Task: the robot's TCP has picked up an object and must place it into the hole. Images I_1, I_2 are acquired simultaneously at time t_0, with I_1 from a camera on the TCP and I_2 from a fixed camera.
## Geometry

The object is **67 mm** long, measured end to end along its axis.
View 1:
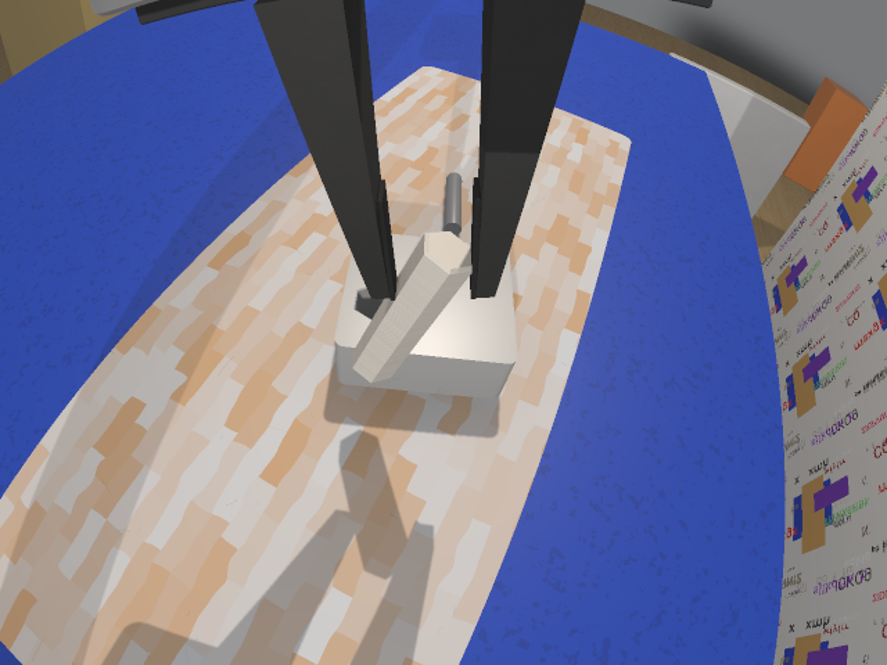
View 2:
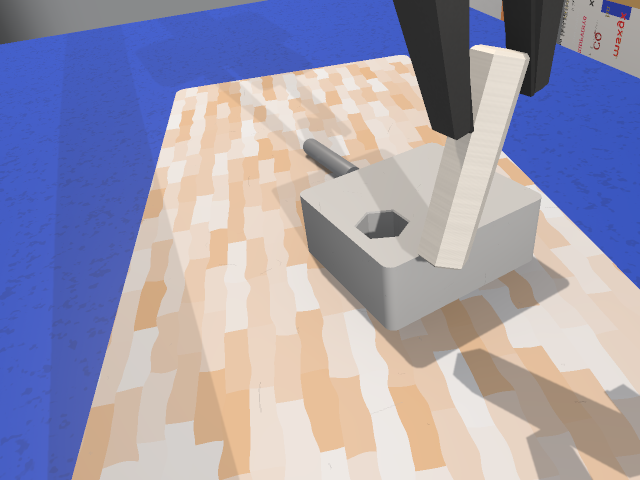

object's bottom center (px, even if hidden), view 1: x=371, y=364
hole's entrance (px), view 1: x=377, y=301
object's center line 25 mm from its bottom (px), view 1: x=395, y=329
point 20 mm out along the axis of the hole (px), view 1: x=379, y=269
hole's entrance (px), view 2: x=382, y=223
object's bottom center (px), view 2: x=441, y=259
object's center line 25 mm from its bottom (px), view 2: x=461, y=189
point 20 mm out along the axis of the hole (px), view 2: x=379, y=177
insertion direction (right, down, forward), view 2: [0.11, 0.81, 0.57]
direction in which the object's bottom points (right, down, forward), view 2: [-0.15, 0.89, 0.43]
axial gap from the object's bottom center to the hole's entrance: 2 mm
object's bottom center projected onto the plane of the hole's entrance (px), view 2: x=441, y=264
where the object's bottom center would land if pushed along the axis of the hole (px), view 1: x=371, y=367
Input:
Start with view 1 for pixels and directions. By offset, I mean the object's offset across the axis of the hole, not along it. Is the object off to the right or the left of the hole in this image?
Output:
The left
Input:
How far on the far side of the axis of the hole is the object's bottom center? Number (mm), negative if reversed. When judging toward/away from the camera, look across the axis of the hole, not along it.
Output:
-33
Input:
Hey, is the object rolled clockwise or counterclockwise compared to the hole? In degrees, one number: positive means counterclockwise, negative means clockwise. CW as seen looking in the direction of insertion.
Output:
2
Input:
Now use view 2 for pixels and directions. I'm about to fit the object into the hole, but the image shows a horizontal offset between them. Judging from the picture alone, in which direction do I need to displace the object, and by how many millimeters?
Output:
Left, 21 mm.
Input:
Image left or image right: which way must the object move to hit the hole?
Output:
Image left
